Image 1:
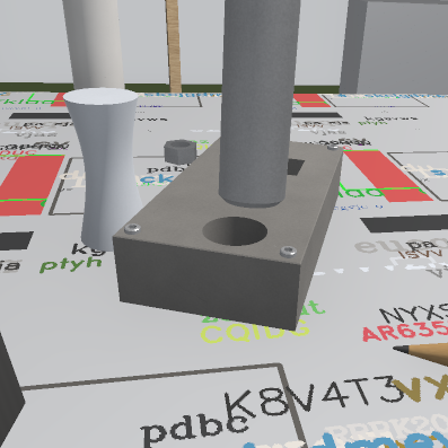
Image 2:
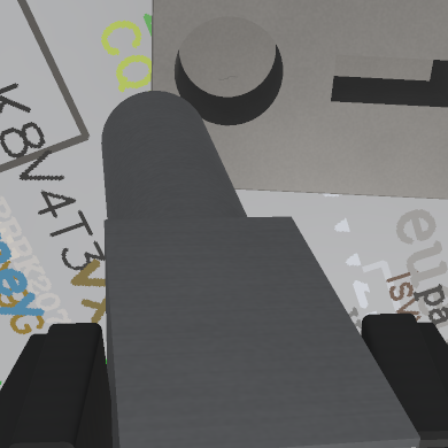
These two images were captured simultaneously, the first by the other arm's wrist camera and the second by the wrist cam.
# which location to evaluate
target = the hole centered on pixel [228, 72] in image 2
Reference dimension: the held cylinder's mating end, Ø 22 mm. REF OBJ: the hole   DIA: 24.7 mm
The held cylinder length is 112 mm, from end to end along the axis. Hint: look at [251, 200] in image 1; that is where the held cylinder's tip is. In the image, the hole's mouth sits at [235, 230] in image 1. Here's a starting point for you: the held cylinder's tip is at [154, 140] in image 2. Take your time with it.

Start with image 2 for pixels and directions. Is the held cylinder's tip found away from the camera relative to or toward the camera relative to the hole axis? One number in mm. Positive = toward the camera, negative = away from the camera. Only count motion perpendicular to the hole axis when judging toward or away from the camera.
-10.9
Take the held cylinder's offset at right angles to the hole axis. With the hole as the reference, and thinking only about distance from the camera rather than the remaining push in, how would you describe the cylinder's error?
Further from the camera than the target
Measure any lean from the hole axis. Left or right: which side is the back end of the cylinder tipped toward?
Right
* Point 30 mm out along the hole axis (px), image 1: [235, 153]
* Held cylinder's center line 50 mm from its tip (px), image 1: [260, 37]
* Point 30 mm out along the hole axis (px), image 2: [230, 111]
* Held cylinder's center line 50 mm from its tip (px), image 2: [181, 243]
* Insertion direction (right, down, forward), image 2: [-0.01, -0.48, 0.88]
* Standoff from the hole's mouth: 19.8 mm
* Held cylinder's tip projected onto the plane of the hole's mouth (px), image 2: [160, 112]
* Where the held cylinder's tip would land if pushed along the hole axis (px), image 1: [250, 253]
